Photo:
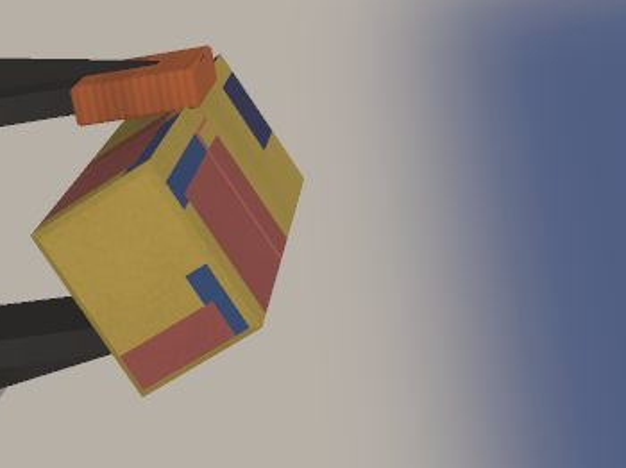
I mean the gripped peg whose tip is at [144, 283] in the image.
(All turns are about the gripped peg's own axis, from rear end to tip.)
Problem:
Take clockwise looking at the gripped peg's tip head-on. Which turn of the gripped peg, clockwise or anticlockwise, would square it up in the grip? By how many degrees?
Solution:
24° clockwise

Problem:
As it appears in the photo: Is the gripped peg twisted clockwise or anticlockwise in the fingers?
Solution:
anticlockwise
